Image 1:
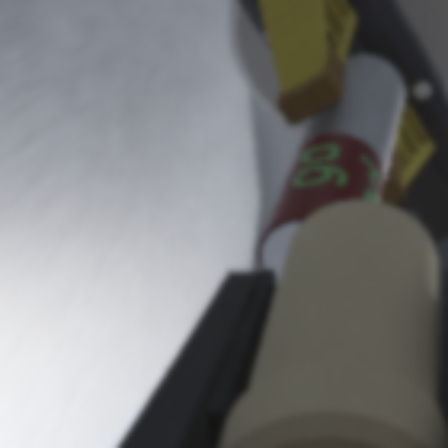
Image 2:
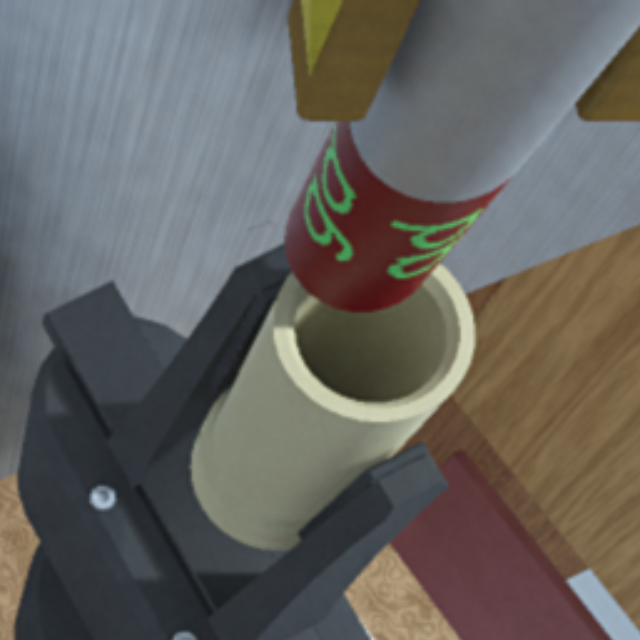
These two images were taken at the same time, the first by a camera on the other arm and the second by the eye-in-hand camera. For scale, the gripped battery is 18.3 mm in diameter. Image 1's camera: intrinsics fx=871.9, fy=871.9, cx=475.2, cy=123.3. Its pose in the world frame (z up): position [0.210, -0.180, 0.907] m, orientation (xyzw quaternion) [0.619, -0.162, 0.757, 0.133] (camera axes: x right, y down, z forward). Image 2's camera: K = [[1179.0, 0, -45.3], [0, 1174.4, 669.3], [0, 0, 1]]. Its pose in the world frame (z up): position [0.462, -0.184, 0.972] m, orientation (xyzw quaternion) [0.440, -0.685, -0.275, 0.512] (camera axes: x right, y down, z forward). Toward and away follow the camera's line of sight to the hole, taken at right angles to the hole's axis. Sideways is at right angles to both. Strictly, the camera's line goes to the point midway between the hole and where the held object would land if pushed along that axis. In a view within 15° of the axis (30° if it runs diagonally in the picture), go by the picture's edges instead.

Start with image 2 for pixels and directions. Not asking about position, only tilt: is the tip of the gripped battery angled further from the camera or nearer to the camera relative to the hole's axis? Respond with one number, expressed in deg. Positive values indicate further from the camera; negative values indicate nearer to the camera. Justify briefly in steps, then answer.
If it were straight, the gripped battery would be seen about 35° from end-on
It's seen about 28° from end-on
Its back end leans 35 - 28 = 7° nearer to the camera, so its tip points further from the camera
So: 7
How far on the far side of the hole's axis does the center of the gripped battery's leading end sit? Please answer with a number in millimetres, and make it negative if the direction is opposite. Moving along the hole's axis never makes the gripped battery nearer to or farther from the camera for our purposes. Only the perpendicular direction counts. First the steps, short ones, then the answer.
Image 2: tip at (359, 241), hole at (373, 328)
Image 1: tip at (310, 261), hole at (361, 265)
Let g be the gap along the axis, d the offset away from image 2's camera, and s the offset to the right in image 2
s ≈ -7.1 mm
In image 2 it looks 7.5 mm out along the axis: 0.53 g + 0.85 d + 0.04 s = 7.5
In image 1 it looks -0.2 mm out along the axis: 0.55 g - 0.78 d - 0.29 s = -0.2
Solving: g = 4.7 mm, d = 6.2 mm
So: 6.2
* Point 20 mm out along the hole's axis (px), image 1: (369, 205)
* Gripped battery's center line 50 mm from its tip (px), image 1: (356, 120)
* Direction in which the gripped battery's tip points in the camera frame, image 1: [-0.04, 0.48, -0.87]
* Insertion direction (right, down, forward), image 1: [0.05, 0.41, -0.91]
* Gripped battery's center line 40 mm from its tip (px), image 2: (491, 40)
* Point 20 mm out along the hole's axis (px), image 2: (435, 239)
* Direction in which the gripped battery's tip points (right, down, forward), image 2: [0.05, 0.08, 1.00]
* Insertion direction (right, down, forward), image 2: [0.02, 0.19, 0.98]
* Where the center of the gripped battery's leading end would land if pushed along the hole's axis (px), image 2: (347, 261)
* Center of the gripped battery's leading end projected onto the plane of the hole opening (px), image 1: (306, 276)
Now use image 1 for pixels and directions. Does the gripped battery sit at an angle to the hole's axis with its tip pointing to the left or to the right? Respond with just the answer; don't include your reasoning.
Left
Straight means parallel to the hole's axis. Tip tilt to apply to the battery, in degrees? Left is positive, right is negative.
-4°
